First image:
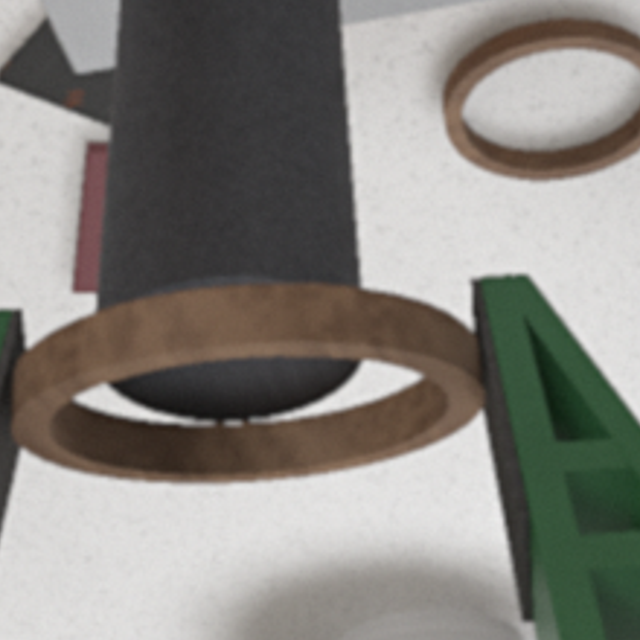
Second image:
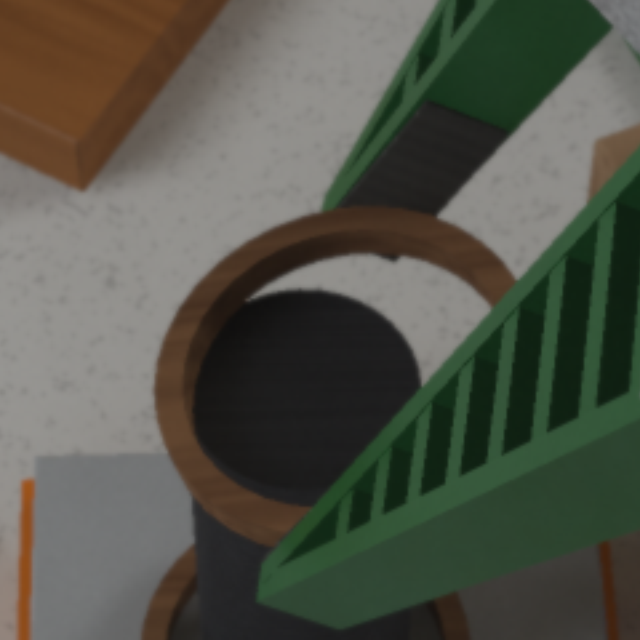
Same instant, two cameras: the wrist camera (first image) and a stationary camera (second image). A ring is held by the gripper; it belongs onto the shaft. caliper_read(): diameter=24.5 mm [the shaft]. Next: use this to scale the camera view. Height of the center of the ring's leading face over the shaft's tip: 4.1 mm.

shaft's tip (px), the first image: [230, 353]
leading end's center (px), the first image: [248, 365]
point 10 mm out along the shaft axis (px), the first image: [229, 468]
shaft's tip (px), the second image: [302, 386]
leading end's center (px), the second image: [351, 388]
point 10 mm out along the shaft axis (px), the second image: [302, 333]
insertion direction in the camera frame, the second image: [0.01, 0.58, 0.82]
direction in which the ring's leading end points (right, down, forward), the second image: [0.21, 0.57, 0.79]
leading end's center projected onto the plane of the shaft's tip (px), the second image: [351, 409]
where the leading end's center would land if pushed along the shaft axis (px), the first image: [248, 320]

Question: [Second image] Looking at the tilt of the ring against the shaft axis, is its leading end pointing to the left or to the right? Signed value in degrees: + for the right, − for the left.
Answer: 12

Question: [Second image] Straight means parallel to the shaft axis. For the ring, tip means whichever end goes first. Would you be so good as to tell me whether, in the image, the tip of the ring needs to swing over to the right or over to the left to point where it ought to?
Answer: It needs to swing 12° over to the left.

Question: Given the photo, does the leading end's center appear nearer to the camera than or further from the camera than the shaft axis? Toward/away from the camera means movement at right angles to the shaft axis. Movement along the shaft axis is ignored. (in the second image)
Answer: nearer

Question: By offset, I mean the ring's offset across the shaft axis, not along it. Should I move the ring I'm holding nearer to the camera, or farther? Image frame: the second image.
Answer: I should move it farther.
